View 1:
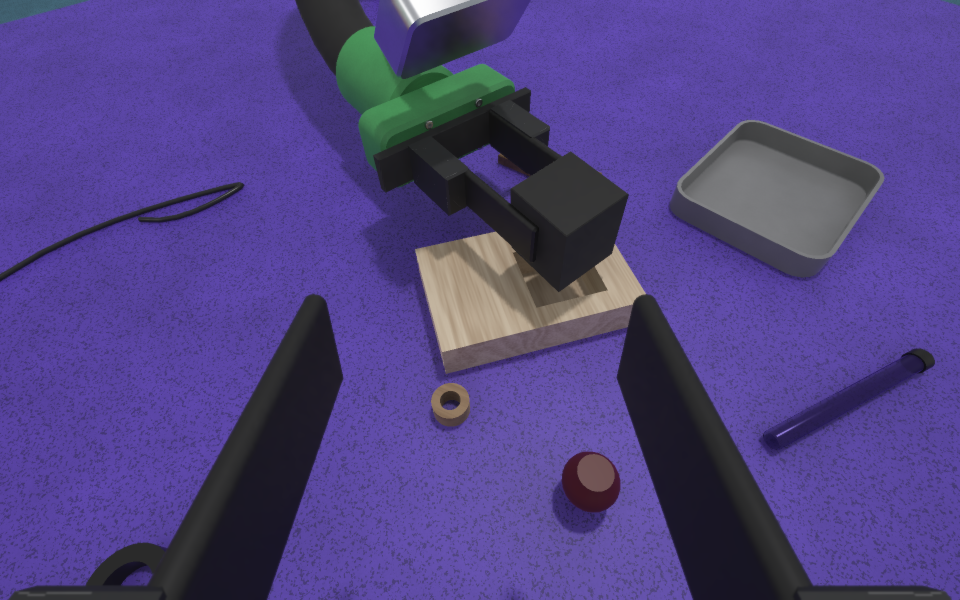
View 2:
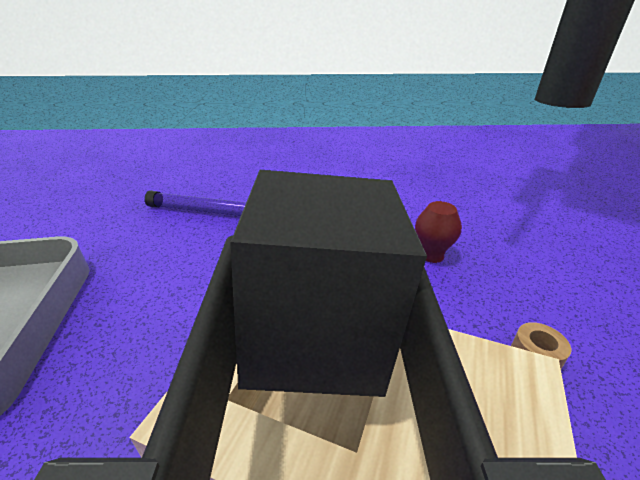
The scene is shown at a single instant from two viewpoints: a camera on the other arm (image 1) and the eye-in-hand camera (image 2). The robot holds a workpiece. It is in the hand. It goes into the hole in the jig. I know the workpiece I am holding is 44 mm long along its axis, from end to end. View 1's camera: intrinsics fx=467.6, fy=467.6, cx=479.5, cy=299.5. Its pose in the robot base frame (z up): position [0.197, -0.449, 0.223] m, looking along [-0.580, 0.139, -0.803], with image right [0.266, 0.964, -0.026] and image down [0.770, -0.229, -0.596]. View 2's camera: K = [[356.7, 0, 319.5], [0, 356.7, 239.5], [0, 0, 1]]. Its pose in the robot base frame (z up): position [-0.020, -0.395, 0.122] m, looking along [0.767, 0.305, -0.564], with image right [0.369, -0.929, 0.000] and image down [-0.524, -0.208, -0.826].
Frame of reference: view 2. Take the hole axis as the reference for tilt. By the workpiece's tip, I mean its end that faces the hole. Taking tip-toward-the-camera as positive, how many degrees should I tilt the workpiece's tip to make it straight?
-3 degrees

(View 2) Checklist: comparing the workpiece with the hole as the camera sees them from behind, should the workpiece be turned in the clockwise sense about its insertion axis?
Yes

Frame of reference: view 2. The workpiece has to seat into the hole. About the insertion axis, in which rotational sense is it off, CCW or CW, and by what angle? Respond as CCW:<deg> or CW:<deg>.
CCW:22

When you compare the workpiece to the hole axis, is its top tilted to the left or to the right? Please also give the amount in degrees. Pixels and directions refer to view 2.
right, 5°

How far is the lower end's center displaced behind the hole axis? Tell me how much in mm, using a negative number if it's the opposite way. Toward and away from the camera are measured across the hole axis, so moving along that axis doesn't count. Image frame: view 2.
-1

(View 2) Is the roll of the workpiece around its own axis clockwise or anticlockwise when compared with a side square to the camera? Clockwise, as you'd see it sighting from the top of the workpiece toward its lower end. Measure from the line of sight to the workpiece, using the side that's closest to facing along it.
anticlockwise
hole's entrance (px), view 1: (558, 270)
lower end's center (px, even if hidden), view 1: (560, 251)
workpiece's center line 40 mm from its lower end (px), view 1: (567, 197)
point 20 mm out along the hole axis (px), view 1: (562, 245)
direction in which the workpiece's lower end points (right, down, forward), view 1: [0.07, 0.52, 0.85]
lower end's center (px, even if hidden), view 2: (313, 338)
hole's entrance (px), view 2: (314, 367)
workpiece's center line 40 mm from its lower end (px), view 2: (326, 220)
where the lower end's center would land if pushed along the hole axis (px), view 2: (313, 369)
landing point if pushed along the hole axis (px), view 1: (557, 269)
